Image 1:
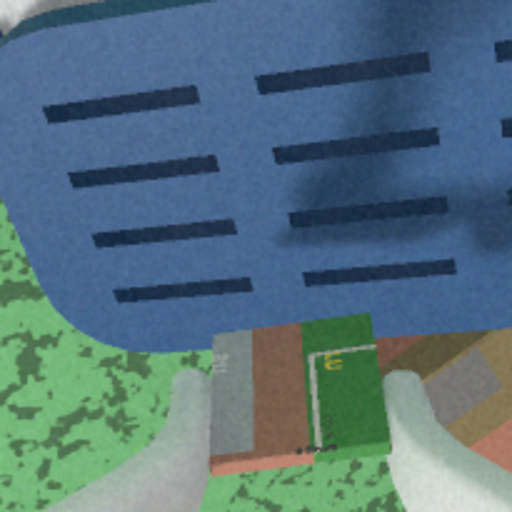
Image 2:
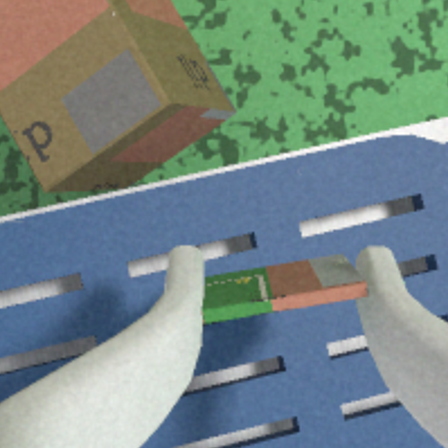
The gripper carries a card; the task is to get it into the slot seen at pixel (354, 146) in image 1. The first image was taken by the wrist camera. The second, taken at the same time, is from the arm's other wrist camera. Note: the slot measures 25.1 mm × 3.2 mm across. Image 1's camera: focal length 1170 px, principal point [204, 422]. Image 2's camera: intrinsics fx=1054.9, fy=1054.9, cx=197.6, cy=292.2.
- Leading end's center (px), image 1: [291, 328]
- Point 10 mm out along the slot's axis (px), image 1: [348, 184]
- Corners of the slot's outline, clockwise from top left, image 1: [271, 147], [437, 127], [440, 145], [275, 165]
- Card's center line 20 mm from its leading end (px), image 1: [296, 405]
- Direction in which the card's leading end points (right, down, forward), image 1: [0.03, -0.60, 0.80]
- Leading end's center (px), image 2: [274, 270]
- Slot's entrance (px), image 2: [221, 378]
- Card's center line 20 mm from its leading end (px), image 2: [280, 289]
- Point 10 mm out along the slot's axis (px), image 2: [229, 383]
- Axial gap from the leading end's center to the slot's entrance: 19.4 mm
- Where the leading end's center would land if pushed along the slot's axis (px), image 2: [254, 272]
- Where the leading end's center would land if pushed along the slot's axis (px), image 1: [306, 250]

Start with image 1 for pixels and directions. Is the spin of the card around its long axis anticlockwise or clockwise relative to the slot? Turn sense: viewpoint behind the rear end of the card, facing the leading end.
Clockwise

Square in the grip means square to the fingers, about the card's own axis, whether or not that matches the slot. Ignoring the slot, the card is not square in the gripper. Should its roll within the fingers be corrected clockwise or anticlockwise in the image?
Clockwise

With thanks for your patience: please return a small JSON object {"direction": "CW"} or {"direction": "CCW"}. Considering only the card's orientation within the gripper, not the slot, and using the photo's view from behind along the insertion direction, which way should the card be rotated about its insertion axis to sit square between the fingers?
{"direction": "CW"}

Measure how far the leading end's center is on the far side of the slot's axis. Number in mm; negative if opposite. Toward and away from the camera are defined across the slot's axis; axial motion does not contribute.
20.8

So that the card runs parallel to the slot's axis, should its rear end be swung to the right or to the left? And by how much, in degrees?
7.8° left

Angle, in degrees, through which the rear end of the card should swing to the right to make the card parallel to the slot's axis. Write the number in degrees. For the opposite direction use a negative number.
-7.8

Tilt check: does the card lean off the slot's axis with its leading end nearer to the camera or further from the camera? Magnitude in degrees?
10.1° further

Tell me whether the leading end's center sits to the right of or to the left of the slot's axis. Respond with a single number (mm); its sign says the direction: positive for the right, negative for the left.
-4.6

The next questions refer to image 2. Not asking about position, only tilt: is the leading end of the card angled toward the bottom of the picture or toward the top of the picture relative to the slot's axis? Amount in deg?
9.3° up

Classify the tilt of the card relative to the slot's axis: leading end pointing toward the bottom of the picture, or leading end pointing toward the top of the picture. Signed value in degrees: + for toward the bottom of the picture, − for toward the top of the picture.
-9.3

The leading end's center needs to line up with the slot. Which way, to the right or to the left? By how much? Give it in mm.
6.4 mm left
